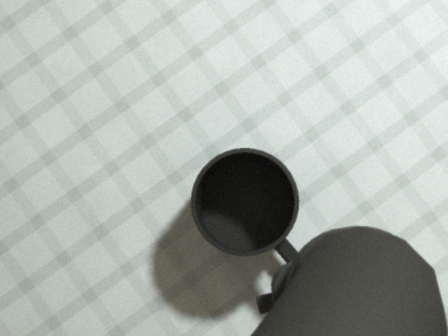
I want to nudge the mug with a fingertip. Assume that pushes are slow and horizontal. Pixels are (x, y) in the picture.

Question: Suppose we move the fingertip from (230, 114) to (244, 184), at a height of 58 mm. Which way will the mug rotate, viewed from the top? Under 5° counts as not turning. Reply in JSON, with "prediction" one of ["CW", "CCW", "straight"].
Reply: {"prediction": "straight"}
